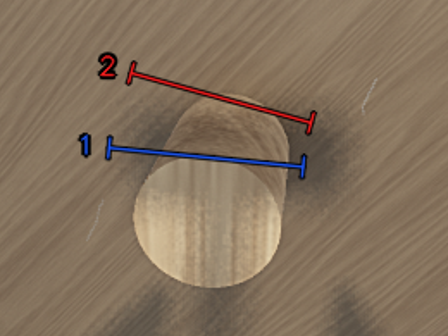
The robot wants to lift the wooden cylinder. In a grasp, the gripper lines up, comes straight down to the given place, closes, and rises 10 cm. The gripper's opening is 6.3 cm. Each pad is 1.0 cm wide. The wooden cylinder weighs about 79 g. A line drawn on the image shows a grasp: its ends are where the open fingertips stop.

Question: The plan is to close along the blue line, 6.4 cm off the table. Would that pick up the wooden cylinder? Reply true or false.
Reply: false
